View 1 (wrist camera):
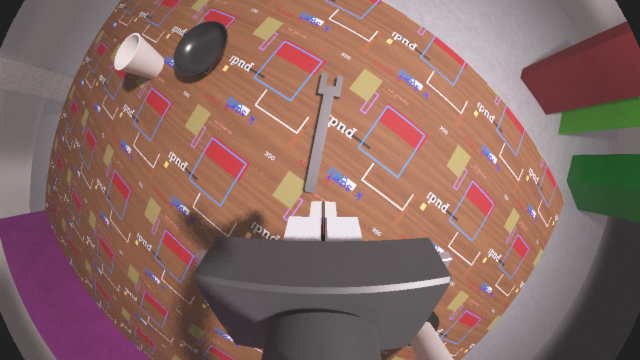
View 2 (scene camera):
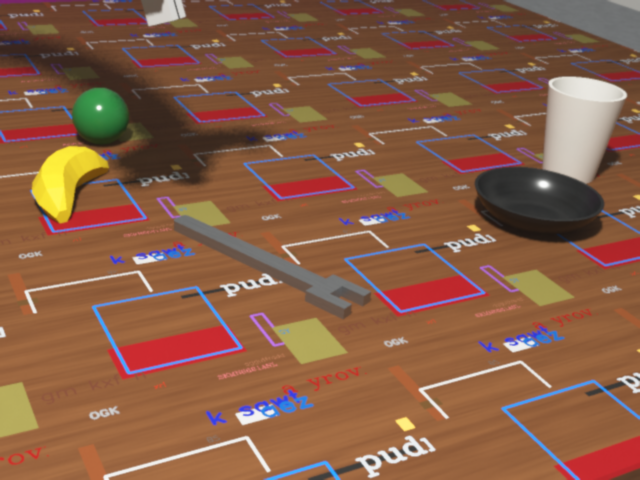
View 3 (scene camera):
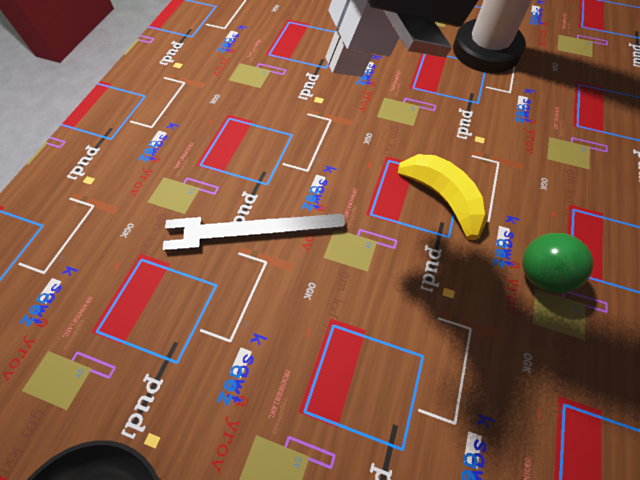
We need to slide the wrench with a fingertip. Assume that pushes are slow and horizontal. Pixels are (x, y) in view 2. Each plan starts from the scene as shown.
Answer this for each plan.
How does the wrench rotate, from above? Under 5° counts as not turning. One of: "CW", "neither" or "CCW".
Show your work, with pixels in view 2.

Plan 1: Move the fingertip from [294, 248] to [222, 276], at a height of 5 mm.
Center of mass: [270, 264]
Looking along the push, its line passes 7 mm right of the center of mass.
Pushing on the right turns it counterclockwise.
Answer: CCW

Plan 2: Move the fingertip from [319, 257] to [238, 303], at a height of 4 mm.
Center of mass: [270, 264]
Looking along the push, its line passes 19 mm left of the center of mass.
Pushing on the left turns it clockwise.
Answer: CW

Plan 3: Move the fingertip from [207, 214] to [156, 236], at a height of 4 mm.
Center of mass: [270, 264]
Looking along the push, its line passes 93 mm right of the center of mass.
Pushing on the right turns it counterclockwise.
Answer: CCW
